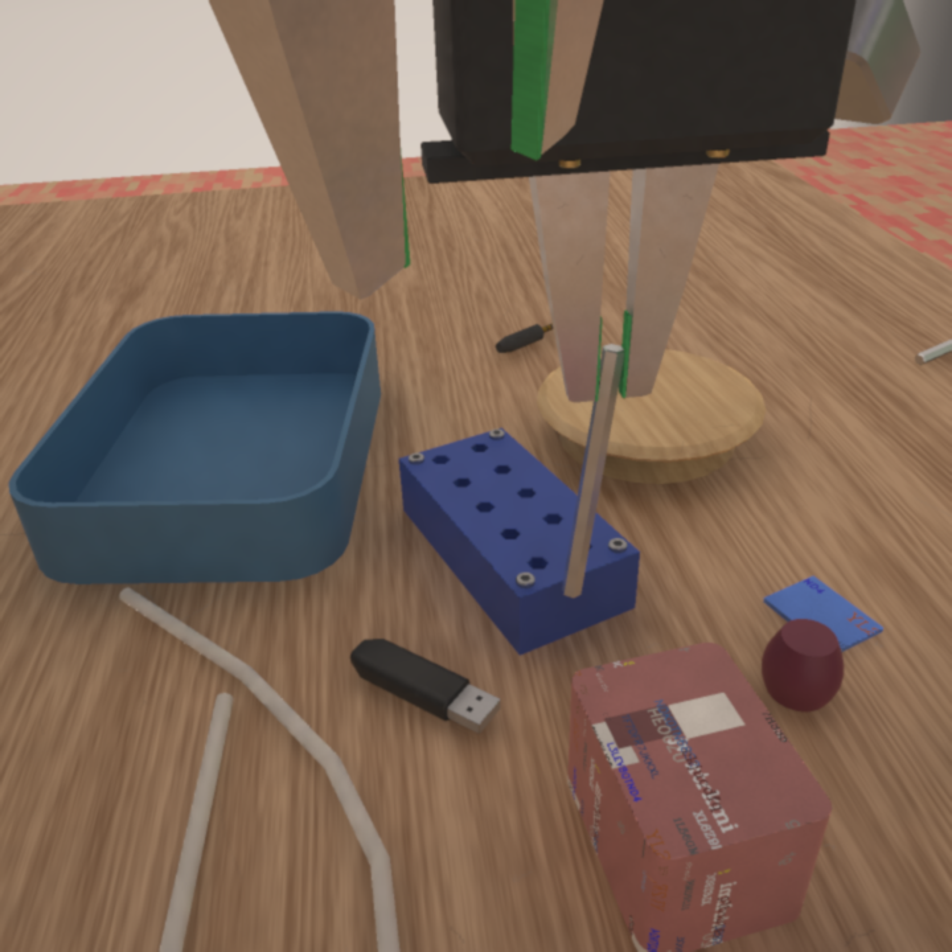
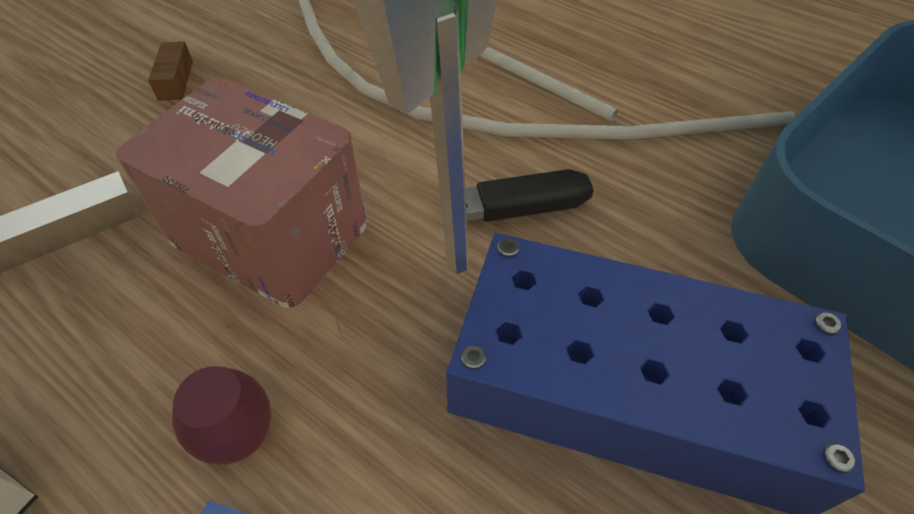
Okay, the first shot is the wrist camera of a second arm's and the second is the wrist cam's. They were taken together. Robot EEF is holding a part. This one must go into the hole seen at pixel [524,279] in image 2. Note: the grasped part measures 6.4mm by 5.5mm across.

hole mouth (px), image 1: (537,562)
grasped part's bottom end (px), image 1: (571,592)
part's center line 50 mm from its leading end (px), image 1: (594,457)
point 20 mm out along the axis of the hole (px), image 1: (538,514)
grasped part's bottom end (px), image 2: (458,265)
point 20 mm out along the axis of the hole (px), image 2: (531,234)
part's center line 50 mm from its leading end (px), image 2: (449,149)
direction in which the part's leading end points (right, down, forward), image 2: [0.05, 0.50, 0.87]
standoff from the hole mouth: 0.5 mm
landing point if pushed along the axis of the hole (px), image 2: (458,266)
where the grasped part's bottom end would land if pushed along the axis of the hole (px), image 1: (571,593)
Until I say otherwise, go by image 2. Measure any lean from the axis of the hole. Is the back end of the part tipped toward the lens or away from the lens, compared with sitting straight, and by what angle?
Toward the lens, 7°
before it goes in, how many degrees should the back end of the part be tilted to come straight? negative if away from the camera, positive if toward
-7°
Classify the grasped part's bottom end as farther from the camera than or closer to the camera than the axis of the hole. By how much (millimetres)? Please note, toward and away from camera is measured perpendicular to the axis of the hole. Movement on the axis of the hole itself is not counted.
farther, 2.6 mm
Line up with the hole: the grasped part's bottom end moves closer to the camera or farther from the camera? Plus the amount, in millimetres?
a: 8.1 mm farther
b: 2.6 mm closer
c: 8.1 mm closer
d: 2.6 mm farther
b
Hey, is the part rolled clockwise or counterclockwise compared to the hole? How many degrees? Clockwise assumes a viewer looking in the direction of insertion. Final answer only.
clockwise, 20 degrees
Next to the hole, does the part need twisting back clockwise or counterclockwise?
counterclockwise
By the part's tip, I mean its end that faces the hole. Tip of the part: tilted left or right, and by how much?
Right by 2°
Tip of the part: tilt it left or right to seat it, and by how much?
Left by 2°
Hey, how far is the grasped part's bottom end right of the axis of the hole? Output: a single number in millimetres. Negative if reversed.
-18.8
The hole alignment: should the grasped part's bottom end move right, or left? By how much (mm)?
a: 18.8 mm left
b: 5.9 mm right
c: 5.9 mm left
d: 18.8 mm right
d
